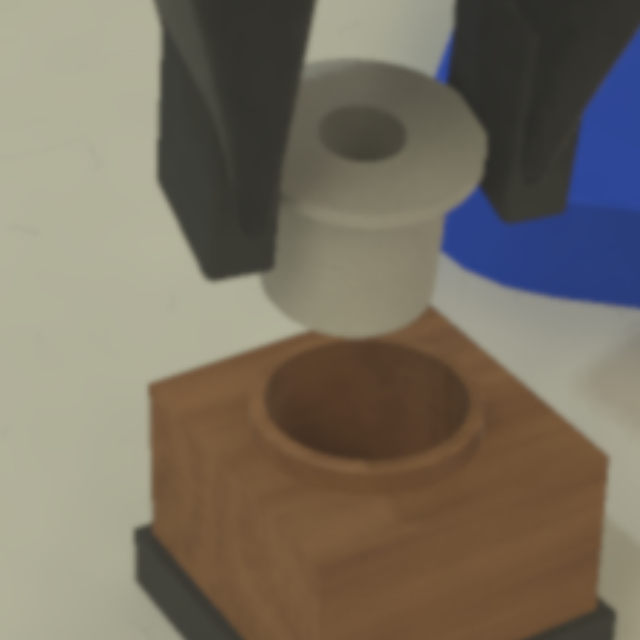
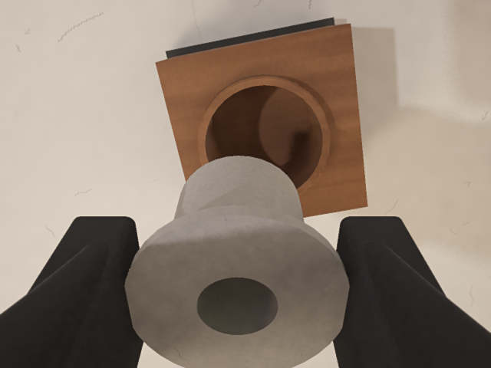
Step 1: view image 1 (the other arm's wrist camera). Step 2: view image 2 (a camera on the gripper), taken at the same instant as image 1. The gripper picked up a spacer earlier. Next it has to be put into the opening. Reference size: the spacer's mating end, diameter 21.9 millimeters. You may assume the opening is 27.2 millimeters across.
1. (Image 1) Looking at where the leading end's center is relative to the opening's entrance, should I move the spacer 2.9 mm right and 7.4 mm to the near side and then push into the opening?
No. That move goes the wrong way. Swing the spacer's rear end 4 degrees left and 9 degrees to the far side, pivoting on its leading end. Shift the spacer 2.9 mm right and 7.4 mm to the far side. Then push it straight in.
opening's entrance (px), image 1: (366, 398)
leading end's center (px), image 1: (347, 275)
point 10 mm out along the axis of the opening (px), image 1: (368, 335)
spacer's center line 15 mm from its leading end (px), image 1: (356, 183)
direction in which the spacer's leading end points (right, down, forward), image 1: [-0.05, 0.78, 0.62]
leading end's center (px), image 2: (239, 210)
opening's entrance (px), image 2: (263, 145)
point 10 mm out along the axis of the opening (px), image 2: (266, 157)
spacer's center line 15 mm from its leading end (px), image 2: (238, 267)
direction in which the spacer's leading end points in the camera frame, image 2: [0.00, -0.50, 0.87]
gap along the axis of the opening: 23.8 mm
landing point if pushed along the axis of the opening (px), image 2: (240, 168)
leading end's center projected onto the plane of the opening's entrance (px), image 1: (343, 431)
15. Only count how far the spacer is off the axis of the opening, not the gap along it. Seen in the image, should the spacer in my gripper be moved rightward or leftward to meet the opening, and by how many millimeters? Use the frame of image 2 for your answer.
Rightward, 5.9 mm
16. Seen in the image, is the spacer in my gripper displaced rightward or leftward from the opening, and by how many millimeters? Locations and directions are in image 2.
Leftward, 5.9 mm
